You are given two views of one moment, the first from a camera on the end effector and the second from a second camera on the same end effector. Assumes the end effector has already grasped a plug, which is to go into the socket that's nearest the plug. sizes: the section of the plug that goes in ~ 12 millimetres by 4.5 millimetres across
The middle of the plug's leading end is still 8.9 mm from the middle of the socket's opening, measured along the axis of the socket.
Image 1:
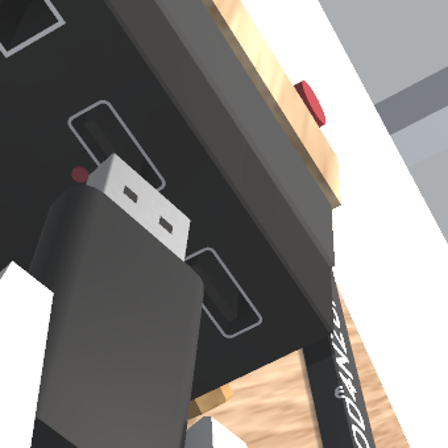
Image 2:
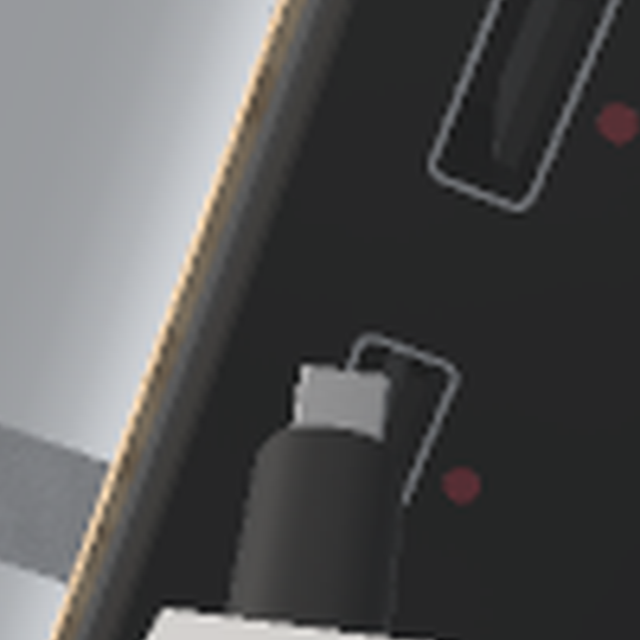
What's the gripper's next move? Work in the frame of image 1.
Roll the plug 14° clockwise, as seen from its tail end. Move the plug 3.6 mm left. Then push it straight in.
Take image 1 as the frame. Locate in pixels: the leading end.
[140, 198]
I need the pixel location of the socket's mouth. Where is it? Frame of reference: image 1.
[117, 153]
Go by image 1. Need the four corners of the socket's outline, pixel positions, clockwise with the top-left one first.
[68, 121], [105, 101], [164, 184], [129, 203]
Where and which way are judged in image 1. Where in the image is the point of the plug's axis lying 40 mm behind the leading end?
[93, 406]
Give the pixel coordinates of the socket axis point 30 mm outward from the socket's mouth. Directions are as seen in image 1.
[87, 287]
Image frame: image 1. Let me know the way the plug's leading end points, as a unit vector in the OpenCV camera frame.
[0.00, -0.57, 0.82]
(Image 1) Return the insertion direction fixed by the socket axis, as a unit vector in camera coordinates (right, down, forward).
[-0.02, -0.58, 0.82]
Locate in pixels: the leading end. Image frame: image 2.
[336, 470]
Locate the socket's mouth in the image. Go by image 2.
[371, 450]
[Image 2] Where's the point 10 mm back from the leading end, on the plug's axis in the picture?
[321, 569]
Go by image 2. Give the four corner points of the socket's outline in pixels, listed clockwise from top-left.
[365, 337], [454, 371], [376, 556], [290, 526]
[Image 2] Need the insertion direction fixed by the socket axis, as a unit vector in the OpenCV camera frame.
[-0.05, -0.57, 0.82]
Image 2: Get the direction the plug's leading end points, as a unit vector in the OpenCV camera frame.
[-0.05, -0.59, 0.81]
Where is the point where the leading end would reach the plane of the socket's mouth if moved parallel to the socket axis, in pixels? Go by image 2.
[348, 393]
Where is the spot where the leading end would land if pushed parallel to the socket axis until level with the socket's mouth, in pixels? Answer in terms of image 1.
[146, 162]
